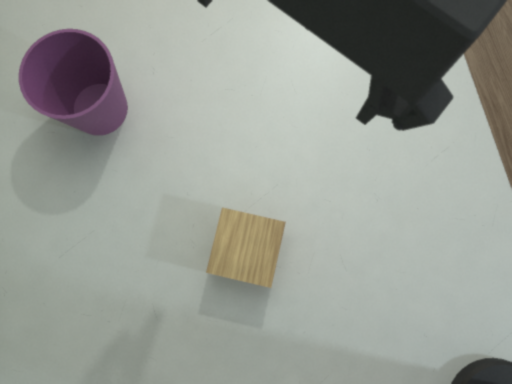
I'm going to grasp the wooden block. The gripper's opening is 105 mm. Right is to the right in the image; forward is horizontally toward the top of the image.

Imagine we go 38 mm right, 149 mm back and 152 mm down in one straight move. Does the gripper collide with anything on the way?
No.
